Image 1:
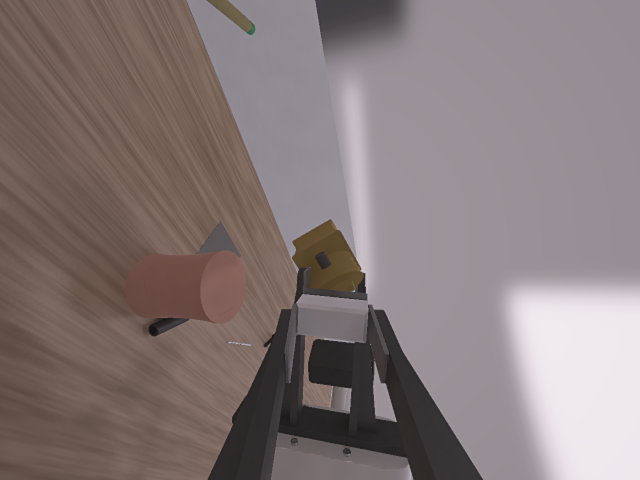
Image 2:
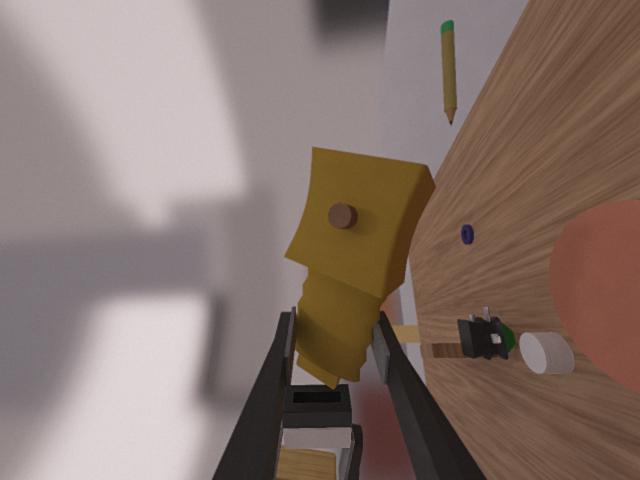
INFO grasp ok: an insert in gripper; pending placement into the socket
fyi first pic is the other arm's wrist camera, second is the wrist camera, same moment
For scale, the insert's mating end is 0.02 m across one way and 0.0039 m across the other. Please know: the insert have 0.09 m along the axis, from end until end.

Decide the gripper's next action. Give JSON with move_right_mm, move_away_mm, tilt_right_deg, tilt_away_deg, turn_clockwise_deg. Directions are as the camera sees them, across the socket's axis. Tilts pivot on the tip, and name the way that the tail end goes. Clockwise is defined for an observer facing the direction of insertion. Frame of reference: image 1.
{"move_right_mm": -0.2, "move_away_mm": 0.1, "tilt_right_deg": 17, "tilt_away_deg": 6, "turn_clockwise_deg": -32}
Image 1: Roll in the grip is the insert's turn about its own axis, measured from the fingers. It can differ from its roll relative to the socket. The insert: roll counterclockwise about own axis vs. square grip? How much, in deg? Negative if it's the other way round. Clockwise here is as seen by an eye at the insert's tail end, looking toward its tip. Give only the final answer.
-31
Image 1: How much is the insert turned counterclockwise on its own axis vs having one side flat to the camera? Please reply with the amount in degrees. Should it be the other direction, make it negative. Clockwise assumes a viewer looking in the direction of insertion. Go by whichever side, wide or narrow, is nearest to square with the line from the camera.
-10
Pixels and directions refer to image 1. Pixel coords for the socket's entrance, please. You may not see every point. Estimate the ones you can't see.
[336, 303]
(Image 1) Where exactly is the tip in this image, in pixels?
[338, 295]
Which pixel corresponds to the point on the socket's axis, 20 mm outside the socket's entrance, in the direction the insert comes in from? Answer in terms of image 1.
[339, 291]
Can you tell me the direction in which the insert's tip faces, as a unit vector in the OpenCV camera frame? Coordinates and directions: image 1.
[0.10, 0.27, -0.96]
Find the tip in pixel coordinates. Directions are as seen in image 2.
[316, 374]
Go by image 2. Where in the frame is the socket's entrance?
[317, 397]
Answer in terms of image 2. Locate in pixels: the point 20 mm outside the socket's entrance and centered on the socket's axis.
[316, 361]
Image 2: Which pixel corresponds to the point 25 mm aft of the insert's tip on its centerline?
[331, 322]
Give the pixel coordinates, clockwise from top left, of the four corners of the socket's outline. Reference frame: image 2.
[293, 392], [340, 391], [341, 402], [292, 402]
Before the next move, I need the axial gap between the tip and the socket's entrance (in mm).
12.8 mm
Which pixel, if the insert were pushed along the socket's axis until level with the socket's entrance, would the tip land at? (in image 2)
[316, 397]
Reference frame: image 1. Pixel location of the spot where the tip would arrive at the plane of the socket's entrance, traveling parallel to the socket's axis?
[336, 303]
